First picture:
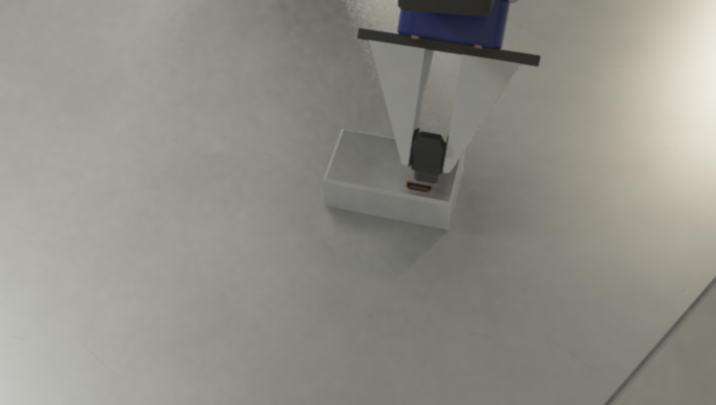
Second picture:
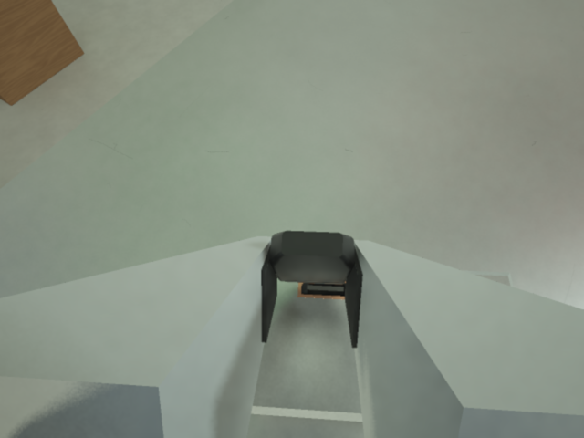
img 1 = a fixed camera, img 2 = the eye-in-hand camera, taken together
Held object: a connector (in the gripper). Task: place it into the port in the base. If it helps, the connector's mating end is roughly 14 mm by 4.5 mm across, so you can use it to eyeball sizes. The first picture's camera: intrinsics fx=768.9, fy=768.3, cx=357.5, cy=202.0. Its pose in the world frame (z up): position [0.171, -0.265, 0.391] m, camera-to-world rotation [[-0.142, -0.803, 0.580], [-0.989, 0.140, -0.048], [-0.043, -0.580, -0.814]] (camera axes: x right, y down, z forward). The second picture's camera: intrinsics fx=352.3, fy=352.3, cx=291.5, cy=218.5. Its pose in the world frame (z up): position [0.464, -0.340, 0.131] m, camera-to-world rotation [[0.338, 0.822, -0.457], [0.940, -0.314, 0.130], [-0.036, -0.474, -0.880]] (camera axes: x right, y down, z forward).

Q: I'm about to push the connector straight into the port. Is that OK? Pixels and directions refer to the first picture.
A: Not yet. Tilt the connector's upper end 9° toward the camera, pivoting on its lower end. Move the connector 4.1 mm left and 1.2 mm away from the camera. Then slide it straight in.
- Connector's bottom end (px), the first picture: x=425, y=180
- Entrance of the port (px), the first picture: x=418, y=187
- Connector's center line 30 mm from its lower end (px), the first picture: x=429, y=141
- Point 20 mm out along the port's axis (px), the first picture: x=419, y=166
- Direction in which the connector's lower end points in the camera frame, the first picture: [0.00, 0.69, 0.72]
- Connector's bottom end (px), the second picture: x=311, y=275
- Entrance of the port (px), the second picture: x=325, y=287
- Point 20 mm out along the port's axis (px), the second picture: x=329, y=263
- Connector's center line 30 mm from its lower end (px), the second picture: x=312, y=248
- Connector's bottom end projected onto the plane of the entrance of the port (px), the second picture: x=311, y=285
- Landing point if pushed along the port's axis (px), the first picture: x=425, y=189
